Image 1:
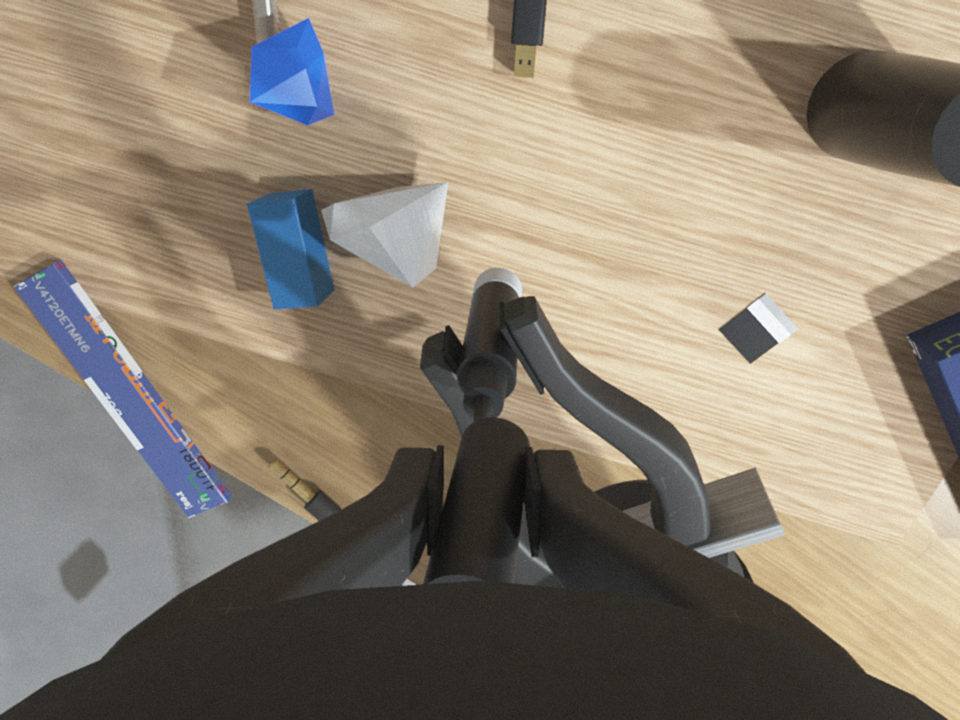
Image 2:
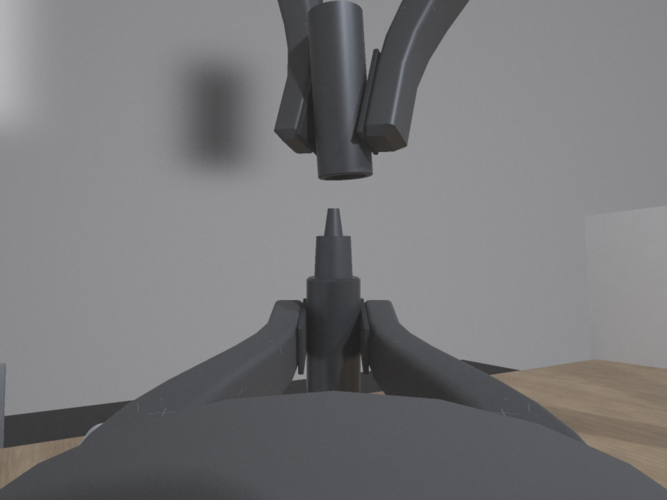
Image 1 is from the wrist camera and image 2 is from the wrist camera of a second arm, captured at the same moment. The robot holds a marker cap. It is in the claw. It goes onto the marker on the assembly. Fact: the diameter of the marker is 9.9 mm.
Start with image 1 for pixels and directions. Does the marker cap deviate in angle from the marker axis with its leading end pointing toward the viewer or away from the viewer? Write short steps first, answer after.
Leading end at (495, 445)
30 mm back along its center line: (474, 555)
If it were straight, that would be at (485, 553)
The difference has a component of 3.8 px away from the viewer
At about 4.55 px/mm, that's 3.8 / 4.55 = 0.8 mm
Its back end leans asin(0.8 / 30) = 2° that way, so its leading end points toward the viewer
Answer: Toward

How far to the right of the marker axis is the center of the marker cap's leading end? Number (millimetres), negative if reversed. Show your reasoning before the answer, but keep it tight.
Leading end at (495, 445), marker at (480, 422)
Gap along the axis ≈ 7.8 mm
Pushed straight on, it lands at (497, 423)
Its miss has a component of 16.5 px to the right
Scale that way ≈ 4.76 px/mm
Offset = 16.5 / 4.76 = 3.5 mm
Answer: +3.5

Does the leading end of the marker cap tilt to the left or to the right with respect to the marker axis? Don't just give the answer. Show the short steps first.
Leading end at (495, 445)
30 mm back along its center line: (474, 555)
If it were straight, that would be at (485, 553)
The difference has a component of 11.1 px to the left
At about 6.14 px/mm, that's 11.1 / 6.14 = 1.8 mm
Its back end leans asin(1.8 / 30) = 3° that way, so its leading end points to the right
Answer: Right
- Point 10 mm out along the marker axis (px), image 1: (477, 450)
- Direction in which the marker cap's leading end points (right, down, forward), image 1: [0.13, -0.50, 0.86]
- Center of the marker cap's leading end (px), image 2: (345, 177)
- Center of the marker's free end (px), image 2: (333, 208)
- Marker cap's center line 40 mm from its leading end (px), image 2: (335, 17)
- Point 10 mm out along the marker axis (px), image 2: (333, 169)
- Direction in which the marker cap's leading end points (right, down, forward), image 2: [0.07, 1.00, 0.03]
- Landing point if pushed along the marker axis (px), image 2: (345, 208)

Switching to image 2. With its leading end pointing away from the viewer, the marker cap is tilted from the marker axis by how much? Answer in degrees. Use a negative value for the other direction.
0

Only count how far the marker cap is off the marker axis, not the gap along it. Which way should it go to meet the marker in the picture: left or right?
Left

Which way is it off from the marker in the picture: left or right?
Right
